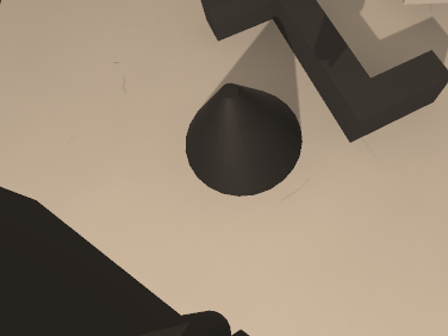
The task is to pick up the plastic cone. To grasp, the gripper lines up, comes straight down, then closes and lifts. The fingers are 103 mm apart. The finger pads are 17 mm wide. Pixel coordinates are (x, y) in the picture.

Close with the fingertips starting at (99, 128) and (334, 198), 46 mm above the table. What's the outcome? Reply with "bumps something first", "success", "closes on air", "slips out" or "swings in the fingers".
closes on air
